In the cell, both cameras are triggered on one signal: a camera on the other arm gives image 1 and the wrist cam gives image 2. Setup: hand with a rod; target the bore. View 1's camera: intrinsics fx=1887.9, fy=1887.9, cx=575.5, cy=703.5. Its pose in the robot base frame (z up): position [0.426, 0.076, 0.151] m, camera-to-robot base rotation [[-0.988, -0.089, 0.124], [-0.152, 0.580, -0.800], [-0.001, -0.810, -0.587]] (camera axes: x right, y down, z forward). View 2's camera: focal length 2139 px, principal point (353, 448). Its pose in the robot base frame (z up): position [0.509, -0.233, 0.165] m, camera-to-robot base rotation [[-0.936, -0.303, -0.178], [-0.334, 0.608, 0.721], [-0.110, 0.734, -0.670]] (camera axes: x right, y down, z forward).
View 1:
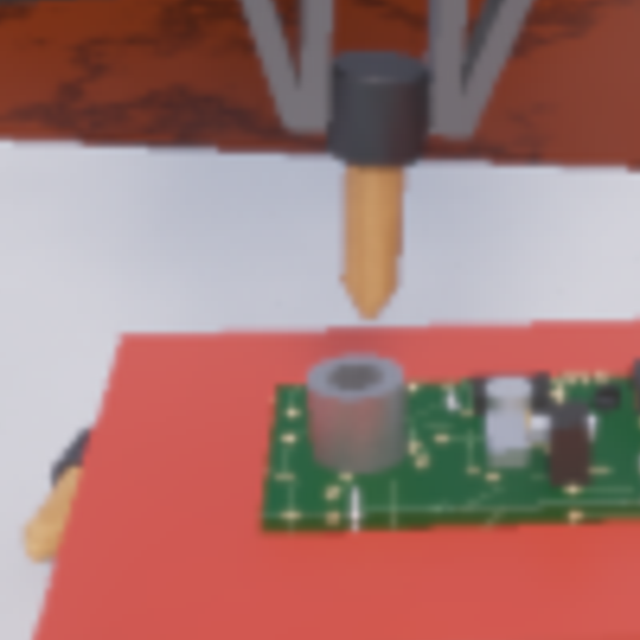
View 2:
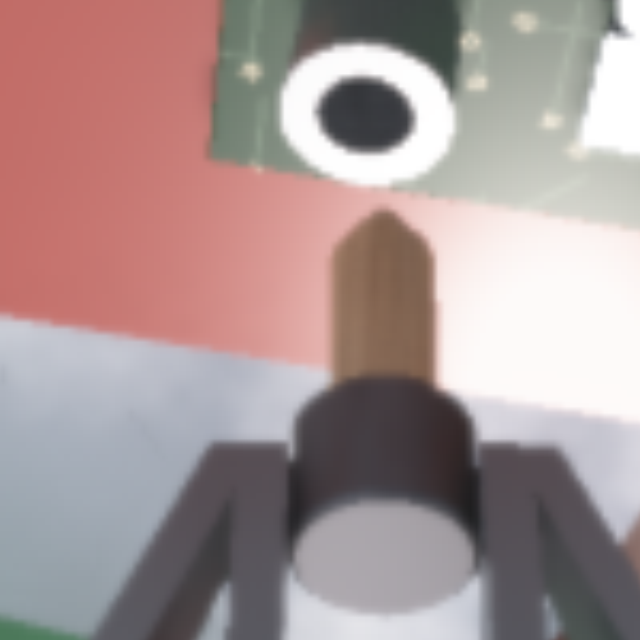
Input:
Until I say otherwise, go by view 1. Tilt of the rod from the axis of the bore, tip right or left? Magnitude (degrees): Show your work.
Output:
Tip at (369, 316)
30 mm back along its center line: (379, 72)
If it were straight, that would be at (351, 72)
The difference has a component of 27.2 px right
At about 8.76 px/mm, that's 27.2 / 8.76 = 3.1 mm
Its rear end leans asin(3.1 / 30) = 6° that way, so its tip points left
Answer: 6 degrees left
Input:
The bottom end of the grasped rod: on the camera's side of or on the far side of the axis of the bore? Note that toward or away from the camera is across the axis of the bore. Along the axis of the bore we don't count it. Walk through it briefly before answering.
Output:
View 1: tip at (369, 316), bore at (355, 376)
View 2: tip at (382, 220), bore at (366, 116)
Let g be the gap along the axis, d the offset away from view 1's camera, and s the offset to the right in view 1
s ≈ 2.3 mm
In view 1 it looks 7.2 mm out along the axis: 0.9 g + 0.44 d = 7.2
In view 2 it looks 7.0 mm out along the axis: 0.63 g - 0.77 d - 0.05 s = 7.0
Solving: g = 8.9 mm, d = -1.9 mm
Answer: Camera's side
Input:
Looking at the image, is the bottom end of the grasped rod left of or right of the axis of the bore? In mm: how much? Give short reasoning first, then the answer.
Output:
Tip at (369, 316), bore at (355, 376)
Gap along the axis ≈ 8.9 mm
Pushed straight in, it lands at (373, 382)
Its miss has a component of 17.9 px right
Scale that way ≈ 7.92 px/mm
Offset = 17.9 / 7.92 = 2.3 mm
Answer: 2.3 mm right
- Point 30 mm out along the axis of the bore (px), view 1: (337, 144)
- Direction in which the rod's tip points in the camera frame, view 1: [-0.10, 0.82, 0.56]
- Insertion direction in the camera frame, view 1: [0.00, 0.81, 0.59]
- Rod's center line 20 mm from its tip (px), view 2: (383, 428)
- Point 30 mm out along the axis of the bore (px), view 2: (315, 416)
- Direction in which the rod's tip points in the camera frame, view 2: [0.01, -0.74, 0.68]
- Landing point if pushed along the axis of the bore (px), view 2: (395, 139)
